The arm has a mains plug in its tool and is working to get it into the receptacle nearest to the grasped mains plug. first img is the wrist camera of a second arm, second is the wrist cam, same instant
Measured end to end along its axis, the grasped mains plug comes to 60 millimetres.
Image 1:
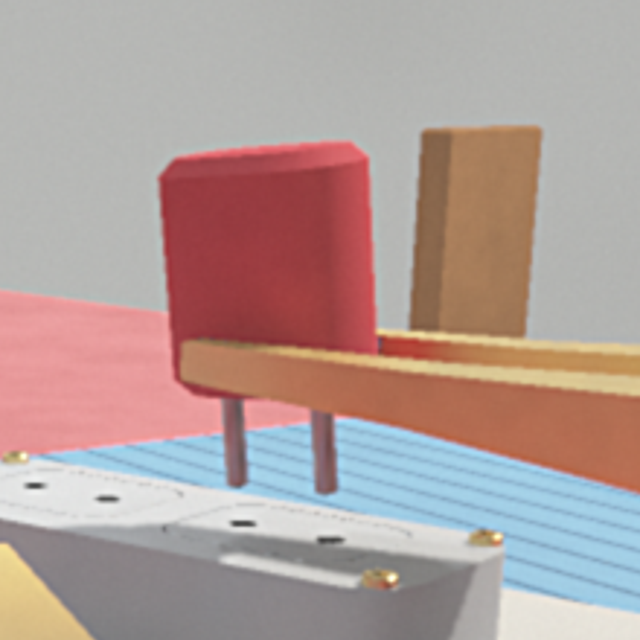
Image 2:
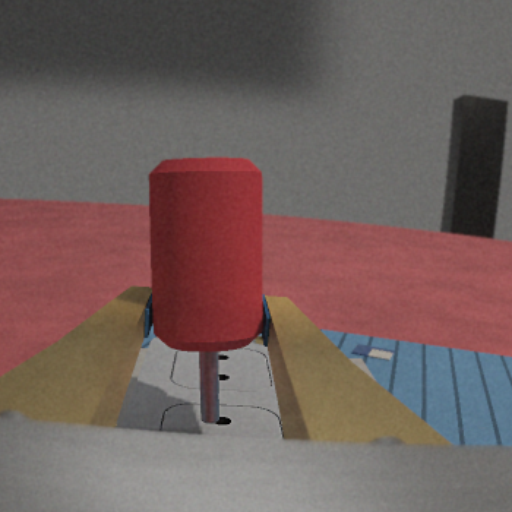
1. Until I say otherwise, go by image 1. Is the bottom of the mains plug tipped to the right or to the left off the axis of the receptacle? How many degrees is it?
6 degrees right
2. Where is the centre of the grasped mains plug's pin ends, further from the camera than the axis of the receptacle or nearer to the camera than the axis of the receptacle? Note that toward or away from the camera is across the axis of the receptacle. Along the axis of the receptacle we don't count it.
Nearer
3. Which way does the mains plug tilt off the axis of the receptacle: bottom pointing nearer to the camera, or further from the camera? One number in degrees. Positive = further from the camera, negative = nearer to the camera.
+1
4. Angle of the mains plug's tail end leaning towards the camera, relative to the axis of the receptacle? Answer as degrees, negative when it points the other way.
+1
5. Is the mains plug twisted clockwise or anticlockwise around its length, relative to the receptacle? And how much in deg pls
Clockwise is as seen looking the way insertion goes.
0 degrees
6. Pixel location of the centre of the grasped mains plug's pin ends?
(281, 489)
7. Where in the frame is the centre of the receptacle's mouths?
(285, 531)
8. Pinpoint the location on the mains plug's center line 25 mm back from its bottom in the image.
(273, 353)
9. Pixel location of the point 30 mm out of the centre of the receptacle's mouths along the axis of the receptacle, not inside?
(293, 370)
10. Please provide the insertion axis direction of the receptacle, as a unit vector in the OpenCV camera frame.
[0.01, 0.96, 0.29]
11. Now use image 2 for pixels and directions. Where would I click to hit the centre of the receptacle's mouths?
(221, 436)
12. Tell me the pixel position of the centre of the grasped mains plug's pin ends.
(210, 407)
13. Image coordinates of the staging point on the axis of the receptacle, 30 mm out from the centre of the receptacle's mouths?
(228, 325)
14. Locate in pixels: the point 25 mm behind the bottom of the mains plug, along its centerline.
(208, 309)
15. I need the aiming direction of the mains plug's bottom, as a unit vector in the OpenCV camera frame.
[0.01, 0.98, 0.21]
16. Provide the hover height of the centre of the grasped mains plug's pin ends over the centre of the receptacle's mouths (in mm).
8.6
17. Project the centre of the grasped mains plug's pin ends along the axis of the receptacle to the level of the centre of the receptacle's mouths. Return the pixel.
(209, 437)
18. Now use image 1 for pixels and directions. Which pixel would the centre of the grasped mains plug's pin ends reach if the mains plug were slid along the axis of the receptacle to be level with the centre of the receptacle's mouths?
(279, 535)
